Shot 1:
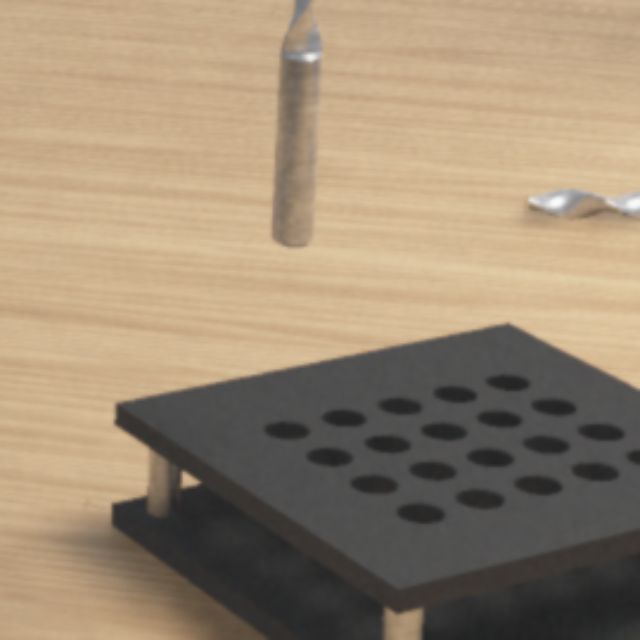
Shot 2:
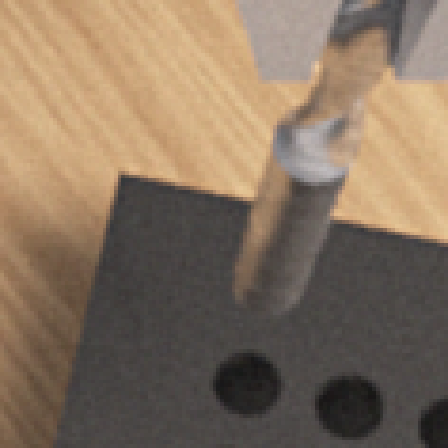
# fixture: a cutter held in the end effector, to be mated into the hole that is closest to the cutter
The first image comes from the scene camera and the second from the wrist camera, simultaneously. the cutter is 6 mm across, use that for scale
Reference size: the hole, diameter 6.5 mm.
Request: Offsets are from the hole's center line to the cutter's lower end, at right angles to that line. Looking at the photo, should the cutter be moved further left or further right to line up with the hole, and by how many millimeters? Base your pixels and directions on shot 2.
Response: Further right, 1.2 mm

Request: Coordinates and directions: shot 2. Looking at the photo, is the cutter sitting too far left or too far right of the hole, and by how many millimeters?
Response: Too far left, 1.2 mm

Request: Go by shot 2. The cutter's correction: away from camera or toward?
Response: Away from the camera.

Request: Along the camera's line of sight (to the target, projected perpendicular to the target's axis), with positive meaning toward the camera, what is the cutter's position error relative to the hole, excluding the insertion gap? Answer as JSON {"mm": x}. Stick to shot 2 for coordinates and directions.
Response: {"mm": 1.6}
